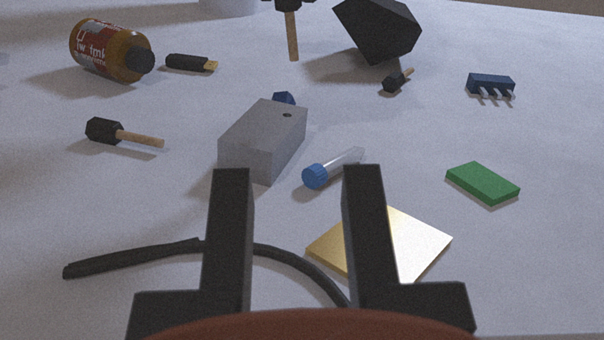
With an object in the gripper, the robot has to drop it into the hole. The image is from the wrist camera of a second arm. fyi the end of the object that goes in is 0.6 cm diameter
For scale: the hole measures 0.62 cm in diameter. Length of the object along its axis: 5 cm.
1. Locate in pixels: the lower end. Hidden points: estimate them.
(294, 59)
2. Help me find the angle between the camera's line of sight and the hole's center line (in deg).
64°
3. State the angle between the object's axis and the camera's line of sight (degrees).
68°
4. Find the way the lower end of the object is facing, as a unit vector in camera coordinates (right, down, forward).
[0.09, 0.82, 0.56]
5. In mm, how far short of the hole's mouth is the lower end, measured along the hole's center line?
38.0 mm
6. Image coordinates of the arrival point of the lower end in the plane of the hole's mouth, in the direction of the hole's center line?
(289, 116)
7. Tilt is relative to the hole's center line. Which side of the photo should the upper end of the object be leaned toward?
The right.
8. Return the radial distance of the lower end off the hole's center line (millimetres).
2.1 mm
